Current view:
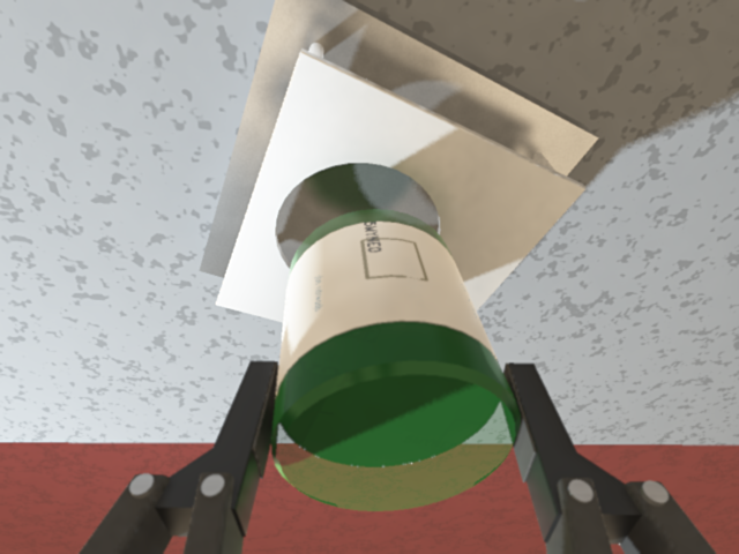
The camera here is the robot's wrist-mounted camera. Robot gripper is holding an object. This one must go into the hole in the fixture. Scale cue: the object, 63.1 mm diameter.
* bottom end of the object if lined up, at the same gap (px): x=359, y=259
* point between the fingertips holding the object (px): x=390, y=377
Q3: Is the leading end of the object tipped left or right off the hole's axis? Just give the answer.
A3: left
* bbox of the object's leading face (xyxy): [295, 211, 446, 334]
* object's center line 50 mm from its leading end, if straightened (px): x=380, y=391
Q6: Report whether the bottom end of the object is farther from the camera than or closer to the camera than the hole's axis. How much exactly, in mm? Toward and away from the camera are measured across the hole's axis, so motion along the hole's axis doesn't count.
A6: farther, 10.7 mm
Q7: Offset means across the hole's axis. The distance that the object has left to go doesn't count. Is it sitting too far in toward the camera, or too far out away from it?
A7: Too far out away from it
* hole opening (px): x=358, y=238
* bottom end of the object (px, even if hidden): x=371, y=279
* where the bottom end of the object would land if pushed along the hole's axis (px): x=370, y=258
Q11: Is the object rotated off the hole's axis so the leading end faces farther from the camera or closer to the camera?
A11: farther
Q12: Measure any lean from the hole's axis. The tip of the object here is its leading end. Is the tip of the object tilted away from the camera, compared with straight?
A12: Yes
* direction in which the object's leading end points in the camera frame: [-0.09, -0.59, 0.80]
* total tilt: 5.7°
